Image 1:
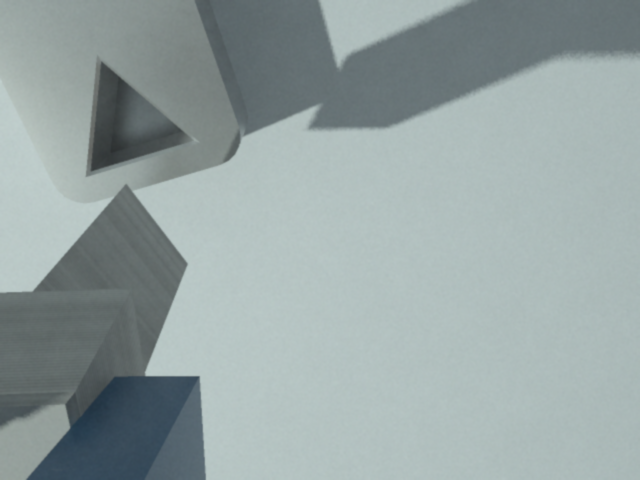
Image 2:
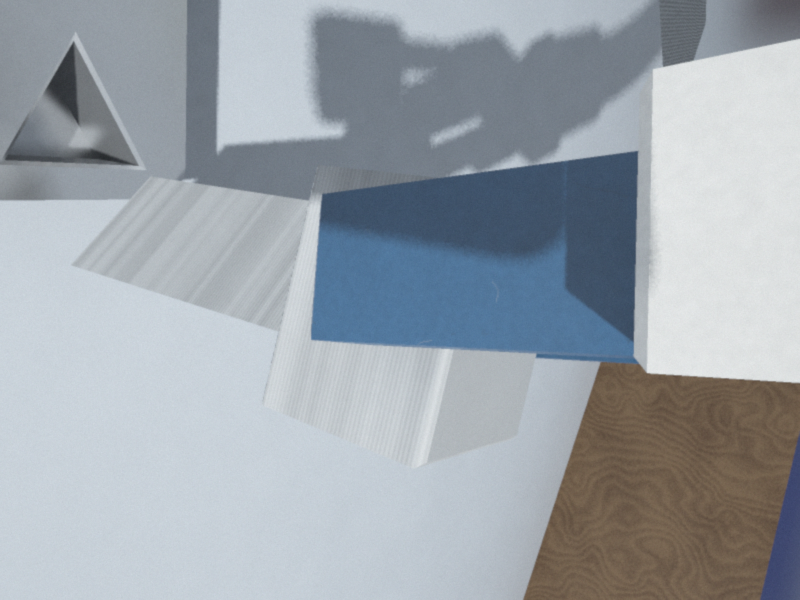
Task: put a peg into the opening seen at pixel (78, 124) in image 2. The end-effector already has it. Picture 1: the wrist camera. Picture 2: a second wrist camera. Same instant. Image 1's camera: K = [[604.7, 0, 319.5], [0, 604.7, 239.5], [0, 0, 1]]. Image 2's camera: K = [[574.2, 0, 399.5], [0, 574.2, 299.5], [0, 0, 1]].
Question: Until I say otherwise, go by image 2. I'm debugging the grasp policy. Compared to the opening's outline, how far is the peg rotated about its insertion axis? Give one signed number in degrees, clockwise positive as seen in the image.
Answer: 15°
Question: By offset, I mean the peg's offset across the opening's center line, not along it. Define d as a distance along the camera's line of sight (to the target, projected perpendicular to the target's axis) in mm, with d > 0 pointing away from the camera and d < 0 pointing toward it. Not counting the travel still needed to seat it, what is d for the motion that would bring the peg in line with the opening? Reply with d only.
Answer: -3
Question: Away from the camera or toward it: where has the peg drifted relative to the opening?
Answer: Away from it
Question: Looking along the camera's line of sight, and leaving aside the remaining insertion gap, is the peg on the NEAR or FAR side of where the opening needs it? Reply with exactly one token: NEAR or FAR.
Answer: FAR
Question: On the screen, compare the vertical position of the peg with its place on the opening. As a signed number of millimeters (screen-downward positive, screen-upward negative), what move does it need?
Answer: -25 mm
